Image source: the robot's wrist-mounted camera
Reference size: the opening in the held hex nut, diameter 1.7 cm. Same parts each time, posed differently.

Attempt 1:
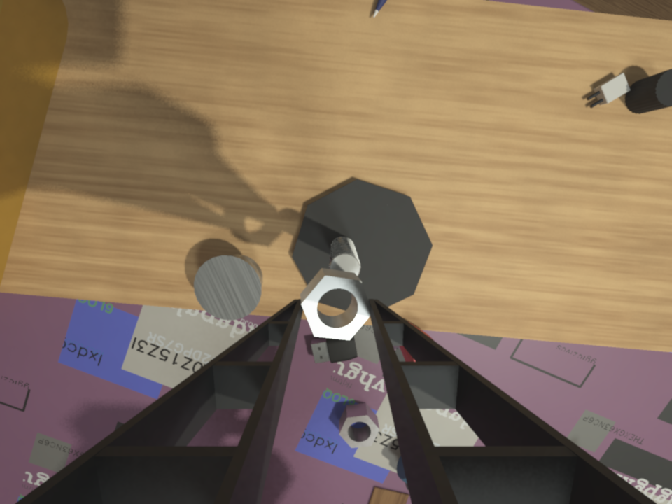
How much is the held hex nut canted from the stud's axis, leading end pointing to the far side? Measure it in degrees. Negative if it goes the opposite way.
1
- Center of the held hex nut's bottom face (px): (333, 298)
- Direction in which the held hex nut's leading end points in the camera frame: [-0.14, -0.18, 0.97]

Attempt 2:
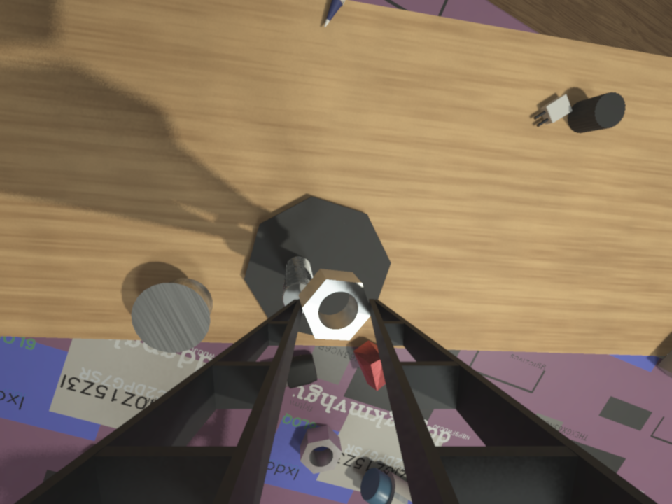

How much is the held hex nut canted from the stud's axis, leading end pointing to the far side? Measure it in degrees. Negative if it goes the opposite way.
-5
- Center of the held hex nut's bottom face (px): (331, 297)
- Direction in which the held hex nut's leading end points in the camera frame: [-0.23, -0.27, 0.94]

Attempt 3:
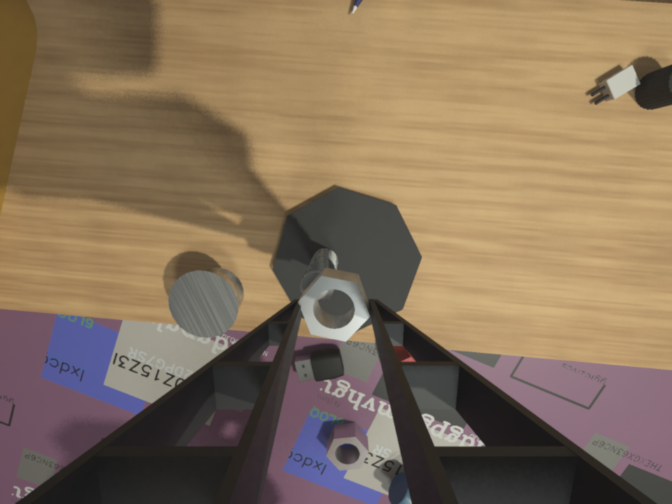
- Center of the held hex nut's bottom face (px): (336, 297)
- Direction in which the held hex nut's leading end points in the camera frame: [0.08, -0.20, 0.98]

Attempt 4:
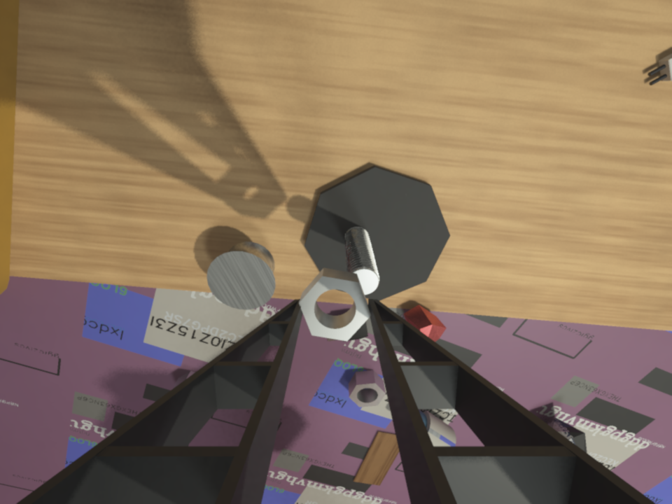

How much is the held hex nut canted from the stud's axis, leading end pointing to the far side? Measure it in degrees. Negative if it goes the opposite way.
14
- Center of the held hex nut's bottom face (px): (335, 297)
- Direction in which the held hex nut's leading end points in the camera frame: [0.00, -0.20, 0.98]

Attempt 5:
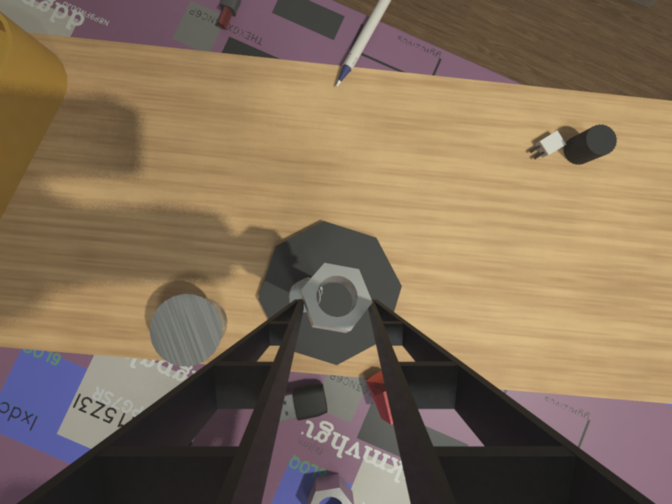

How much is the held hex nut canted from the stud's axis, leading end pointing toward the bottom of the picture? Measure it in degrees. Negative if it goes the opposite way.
15
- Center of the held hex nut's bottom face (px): (333, 301)
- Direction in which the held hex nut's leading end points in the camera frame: [-0.12, 0.30, 0.95]

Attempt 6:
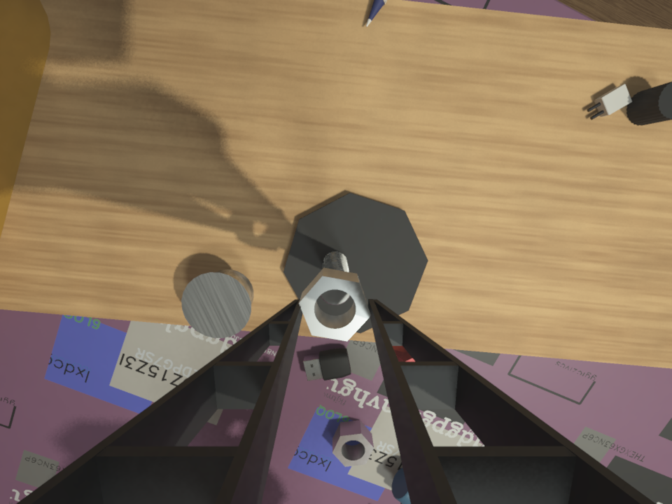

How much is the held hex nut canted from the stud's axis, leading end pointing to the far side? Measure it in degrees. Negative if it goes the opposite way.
0
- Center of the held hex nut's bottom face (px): (335, 297)
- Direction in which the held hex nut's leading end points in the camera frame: [0.00, -0.20, 0.98]
